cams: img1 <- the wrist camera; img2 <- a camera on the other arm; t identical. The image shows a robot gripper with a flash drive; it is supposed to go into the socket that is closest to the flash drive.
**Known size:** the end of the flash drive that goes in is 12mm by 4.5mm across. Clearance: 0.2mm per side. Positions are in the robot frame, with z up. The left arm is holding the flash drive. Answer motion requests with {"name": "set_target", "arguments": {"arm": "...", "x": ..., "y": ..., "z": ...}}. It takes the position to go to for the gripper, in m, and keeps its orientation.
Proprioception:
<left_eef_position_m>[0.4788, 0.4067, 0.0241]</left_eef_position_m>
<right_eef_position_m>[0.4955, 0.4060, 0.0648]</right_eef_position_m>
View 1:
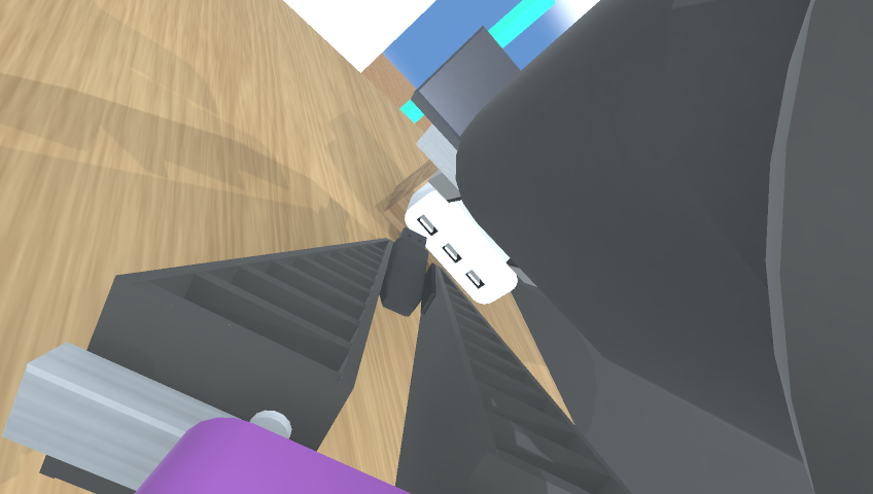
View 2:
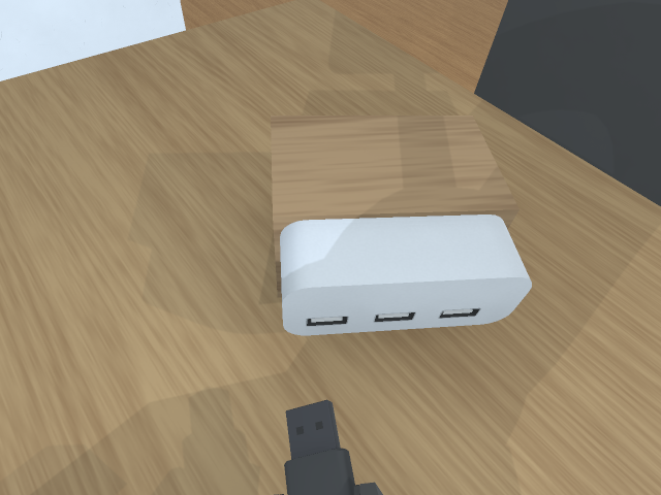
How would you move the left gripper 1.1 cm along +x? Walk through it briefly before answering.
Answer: Now at [0.4788, 0.4067, 0.0241]
Move by [0.0110, 0.0000, 0.0000]
x: 0.4788 + 0.0110 = 0.4898
y: 0.4067 + 0.0000 = 0.4067
z: 0.0241 + 0.0000 = 0.0241
So: {"name": "set_target", "arguments": {"arm": "left", "x": 0.4898, "y": 0.4067, "z": 0.0241}}
